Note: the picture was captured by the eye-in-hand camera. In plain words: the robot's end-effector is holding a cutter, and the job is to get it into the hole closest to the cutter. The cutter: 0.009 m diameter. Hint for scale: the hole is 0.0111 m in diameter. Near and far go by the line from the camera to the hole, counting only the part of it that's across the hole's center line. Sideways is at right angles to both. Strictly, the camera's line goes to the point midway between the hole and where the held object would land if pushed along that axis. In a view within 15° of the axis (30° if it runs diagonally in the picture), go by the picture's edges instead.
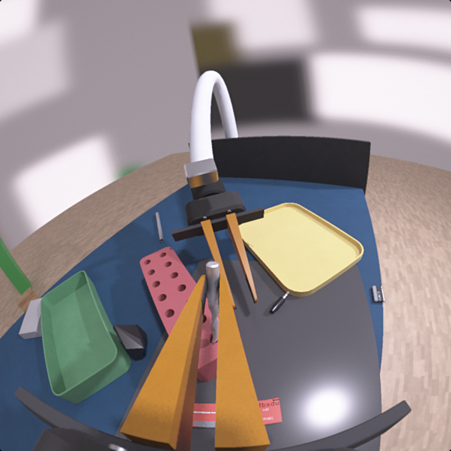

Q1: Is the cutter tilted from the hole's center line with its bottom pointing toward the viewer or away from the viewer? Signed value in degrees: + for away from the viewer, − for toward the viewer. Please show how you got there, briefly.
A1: Bottom at (215, 339)
50 mm back along its center line: (213, 292)
If it were straight, that would be at (201, 309)
The difference has a component of 13.4 px away from the viewer
At about 1.09 px/mm, that's 13.4 / 1.09 = 12.3 mm
Its rear end leans asin(12.3 / 50) = 14° that way, so its bottom points toward the viewer
Answer: -14
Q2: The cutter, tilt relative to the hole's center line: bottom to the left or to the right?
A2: Left
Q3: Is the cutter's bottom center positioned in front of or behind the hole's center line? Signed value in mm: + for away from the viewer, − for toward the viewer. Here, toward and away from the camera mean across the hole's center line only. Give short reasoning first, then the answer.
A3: Bottom at (215, 339), hole at (214, 337)
Gap along the axis ≈ 5.1 mm
Pushed straight in, it lands at (216, 341)
Its miss has a component of 4.4 px toward the viewer
Scale that way ≈ 0.95 px/mm
Offset = 4.4 / 0.95 = 4.6 mm
Answer: -4.6
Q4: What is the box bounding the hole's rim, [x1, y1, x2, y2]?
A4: [208, 332, 220, 343]
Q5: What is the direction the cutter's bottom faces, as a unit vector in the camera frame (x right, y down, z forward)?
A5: [0.00, 0.98, 0.22]
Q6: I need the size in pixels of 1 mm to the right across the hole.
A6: 1.1
